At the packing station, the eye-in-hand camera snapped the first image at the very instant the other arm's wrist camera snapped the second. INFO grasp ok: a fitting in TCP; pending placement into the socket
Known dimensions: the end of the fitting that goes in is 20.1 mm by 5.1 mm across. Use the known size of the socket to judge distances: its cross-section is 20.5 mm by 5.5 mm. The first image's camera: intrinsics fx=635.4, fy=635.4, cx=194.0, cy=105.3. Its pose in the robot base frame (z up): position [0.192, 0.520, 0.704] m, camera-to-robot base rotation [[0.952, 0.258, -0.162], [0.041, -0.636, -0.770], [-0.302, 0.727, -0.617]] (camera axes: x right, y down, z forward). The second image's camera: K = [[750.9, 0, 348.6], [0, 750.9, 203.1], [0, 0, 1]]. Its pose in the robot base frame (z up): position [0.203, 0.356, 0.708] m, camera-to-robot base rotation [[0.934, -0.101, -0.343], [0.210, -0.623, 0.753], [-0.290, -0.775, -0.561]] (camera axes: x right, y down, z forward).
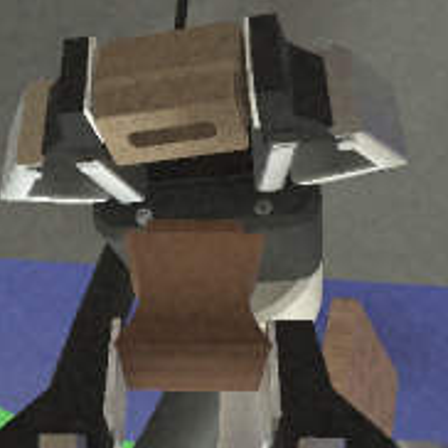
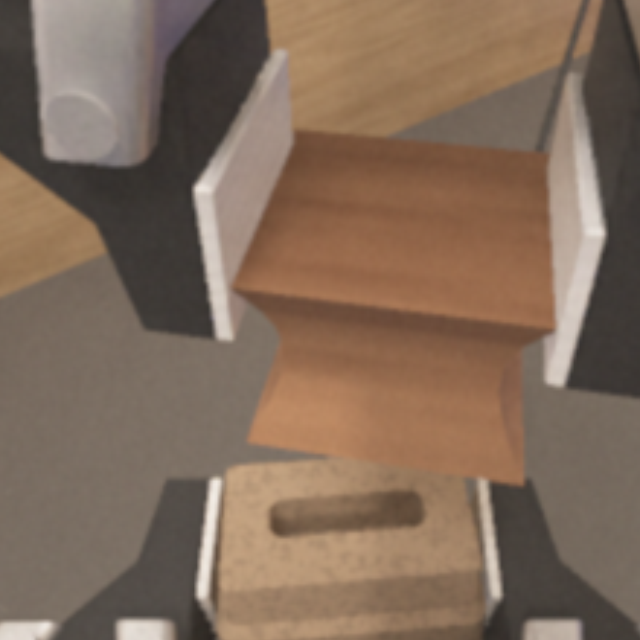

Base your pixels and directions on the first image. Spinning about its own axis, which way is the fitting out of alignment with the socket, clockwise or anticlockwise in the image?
It's out clockwise.

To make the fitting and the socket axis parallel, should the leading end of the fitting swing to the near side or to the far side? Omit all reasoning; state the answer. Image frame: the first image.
far side

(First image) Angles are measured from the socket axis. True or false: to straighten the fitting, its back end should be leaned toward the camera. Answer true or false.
true

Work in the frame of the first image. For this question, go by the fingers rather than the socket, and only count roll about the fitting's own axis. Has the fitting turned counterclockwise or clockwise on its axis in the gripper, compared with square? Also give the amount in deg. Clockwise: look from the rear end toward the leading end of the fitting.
0°

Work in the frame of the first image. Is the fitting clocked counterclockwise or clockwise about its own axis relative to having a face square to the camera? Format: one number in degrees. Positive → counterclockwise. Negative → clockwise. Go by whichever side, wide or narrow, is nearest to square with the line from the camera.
0

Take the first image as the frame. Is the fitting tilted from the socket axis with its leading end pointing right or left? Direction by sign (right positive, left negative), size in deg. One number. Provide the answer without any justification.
-1

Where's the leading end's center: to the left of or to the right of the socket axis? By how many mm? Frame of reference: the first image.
right, 5.9 mm

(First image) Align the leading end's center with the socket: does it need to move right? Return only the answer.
no
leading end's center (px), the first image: [194, 225]
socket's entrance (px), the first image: [171, 135]
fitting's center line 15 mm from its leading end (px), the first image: [193, 295]
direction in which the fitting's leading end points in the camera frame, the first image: [0.01, -0.75, 0.66]
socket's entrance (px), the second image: [347, 513]
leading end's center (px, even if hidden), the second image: [394, 414]
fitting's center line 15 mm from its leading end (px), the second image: [400, 320]
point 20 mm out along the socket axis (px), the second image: [344, 414]
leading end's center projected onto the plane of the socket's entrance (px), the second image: [390, 530]
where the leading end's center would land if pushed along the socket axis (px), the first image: [197, 139]

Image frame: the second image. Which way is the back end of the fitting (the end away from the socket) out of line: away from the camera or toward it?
Toward it

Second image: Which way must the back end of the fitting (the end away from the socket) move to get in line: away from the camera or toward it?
Away from the camera

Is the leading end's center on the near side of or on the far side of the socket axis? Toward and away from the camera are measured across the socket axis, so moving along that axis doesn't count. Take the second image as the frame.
near side

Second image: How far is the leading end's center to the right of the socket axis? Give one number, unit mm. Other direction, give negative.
+5.6

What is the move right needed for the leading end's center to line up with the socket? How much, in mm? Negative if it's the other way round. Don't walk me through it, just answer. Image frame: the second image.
-5.6
